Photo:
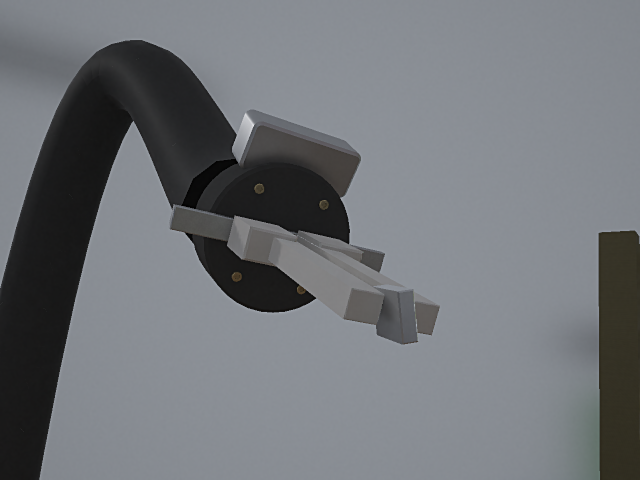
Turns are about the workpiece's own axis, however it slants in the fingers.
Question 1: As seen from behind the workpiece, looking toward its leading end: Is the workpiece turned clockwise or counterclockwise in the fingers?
Clockwise
